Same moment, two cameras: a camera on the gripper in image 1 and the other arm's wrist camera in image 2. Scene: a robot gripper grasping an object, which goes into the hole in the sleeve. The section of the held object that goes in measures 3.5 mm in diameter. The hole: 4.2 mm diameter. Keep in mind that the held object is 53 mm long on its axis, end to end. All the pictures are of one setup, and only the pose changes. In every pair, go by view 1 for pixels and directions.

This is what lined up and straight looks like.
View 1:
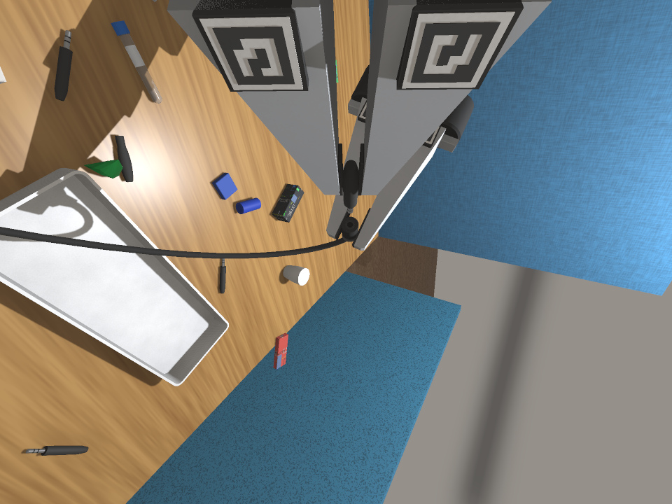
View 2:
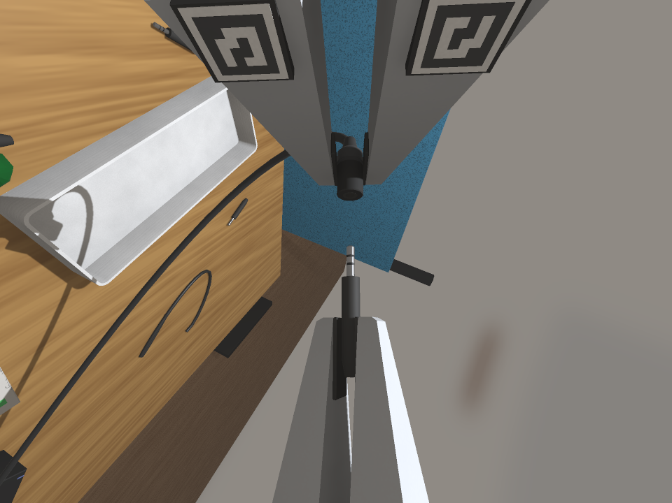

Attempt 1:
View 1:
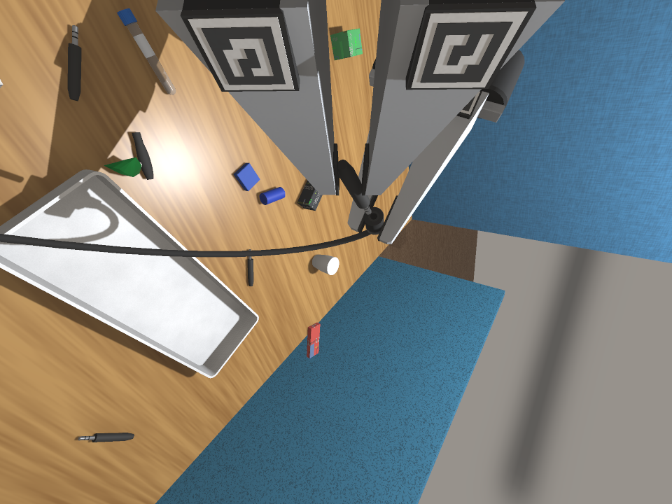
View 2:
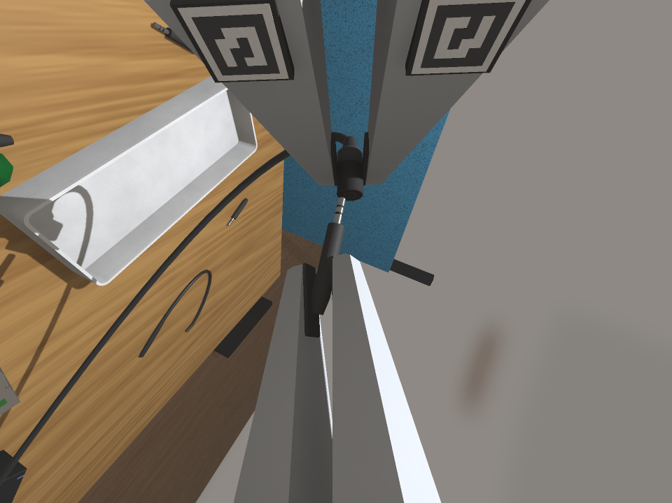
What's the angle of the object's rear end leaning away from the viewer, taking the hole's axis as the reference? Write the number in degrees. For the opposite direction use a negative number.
7
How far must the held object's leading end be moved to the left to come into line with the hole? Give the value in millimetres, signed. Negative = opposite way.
-2.6
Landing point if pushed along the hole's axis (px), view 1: x=368, y=213

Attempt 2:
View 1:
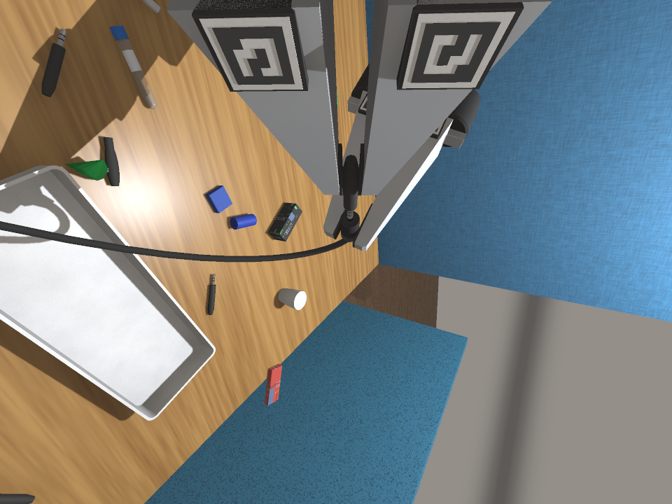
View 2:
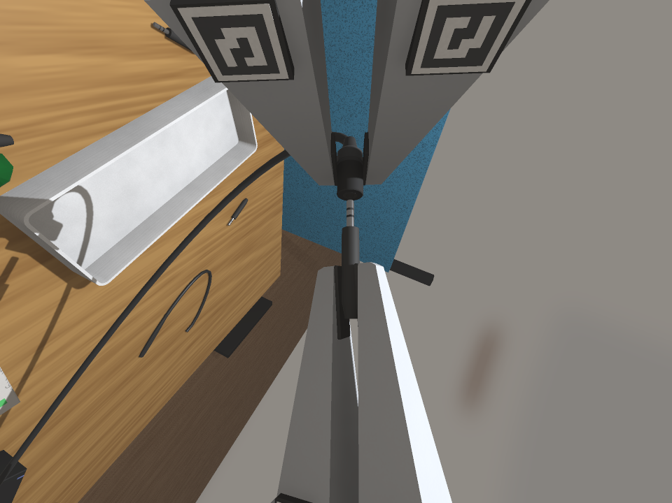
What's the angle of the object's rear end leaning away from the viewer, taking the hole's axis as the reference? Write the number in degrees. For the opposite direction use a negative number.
0
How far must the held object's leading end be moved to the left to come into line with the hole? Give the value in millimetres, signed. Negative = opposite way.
0.0
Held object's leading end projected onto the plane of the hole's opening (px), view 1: x=350, y=218

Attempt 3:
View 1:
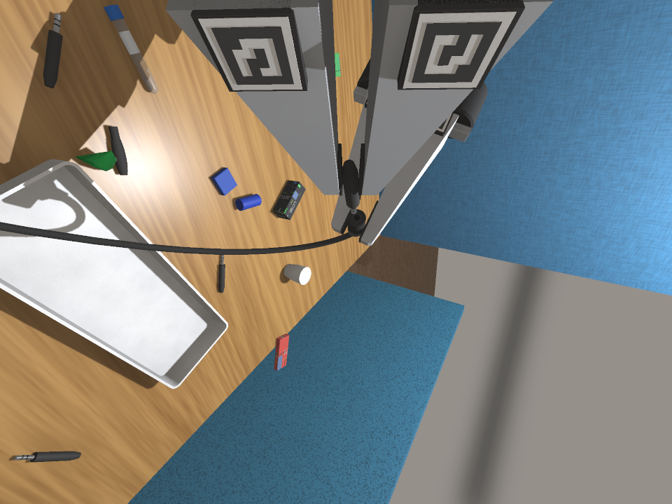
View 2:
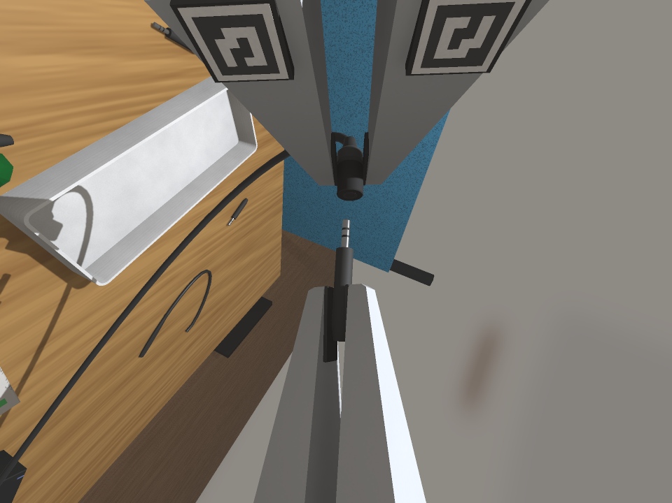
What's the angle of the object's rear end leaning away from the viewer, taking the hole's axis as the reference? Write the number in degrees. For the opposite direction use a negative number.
0
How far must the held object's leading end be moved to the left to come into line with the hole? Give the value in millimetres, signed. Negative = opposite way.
-2.1
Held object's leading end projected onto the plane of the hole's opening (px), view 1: x=353, y=218
